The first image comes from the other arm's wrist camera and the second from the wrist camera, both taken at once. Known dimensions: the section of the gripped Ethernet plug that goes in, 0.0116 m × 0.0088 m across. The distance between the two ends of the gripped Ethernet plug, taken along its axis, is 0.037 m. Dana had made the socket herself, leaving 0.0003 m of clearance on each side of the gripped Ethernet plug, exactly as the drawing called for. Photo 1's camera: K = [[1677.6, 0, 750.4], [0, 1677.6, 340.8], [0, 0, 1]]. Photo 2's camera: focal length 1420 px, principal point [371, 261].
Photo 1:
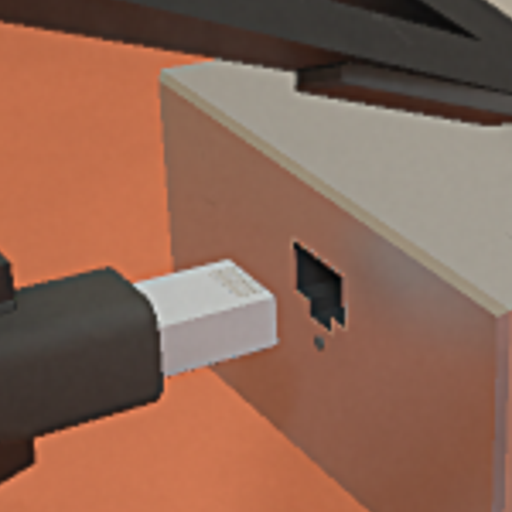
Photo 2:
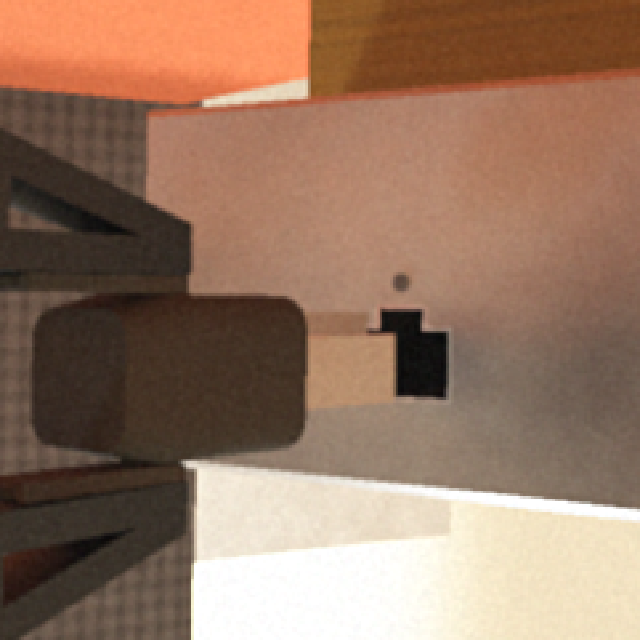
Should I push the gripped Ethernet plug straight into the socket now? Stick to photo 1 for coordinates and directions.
Yes. It's lined up and straight, so slide it straight in.
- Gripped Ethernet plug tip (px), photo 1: [254, 301]
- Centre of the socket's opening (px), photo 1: [319, 283]
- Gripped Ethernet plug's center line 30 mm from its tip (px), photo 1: [7, 367]
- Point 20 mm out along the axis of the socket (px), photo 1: [168, 323]
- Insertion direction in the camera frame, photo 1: [0.74, -0.26, 0.62]
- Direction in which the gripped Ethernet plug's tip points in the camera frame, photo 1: [0.74, -0.26, 0.62]
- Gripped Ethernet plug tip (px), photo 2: [349, 366]
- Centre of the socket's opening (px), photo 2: [400, 363]
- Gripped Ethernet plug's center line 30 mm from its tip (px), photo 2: [137, 376]
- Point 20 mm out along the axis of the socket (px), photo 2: [281, 369]
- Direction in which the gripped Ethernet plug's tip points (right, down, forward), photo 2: [0.59, 0.03, 0.81]
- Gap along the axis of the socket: 9.0 mm
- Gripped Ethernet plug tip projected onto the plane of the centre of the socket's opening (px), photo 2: [399, 363]
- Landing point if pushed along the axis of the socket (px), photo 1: [319, 283]
